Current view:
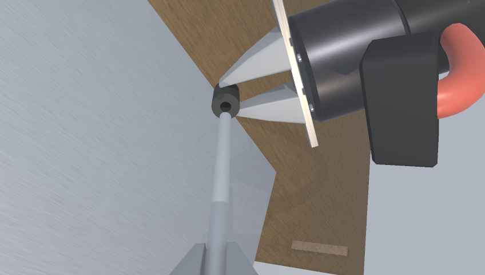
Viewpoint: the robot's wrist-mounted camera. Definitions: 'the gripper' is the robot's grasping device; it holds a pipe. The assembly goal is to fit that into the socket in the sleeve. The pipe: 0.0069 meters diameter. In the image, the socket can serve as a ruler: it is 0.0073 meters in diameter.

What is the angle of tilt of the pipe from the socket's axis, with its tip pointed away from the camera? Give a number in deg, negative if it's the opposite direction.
0
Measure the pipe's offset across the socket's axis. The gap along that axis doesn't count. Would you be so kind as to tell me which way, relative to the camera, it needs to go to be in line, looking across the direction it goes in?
Away from the camera
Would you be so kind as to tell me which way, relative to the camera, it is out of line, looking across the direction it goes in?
Toward the camera
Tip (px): (225, 117)
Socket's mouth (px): (225, 106)
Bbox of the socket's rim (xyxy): [220, 101, 231, 111]
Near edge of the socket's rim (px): (225, 101)
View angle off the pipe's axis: 27°
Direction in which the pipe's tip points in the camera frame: [-0.02, -0.51, 0.86]
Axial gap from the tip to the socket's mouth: 18.3 mm
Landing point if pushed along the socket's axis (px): (226, 104)
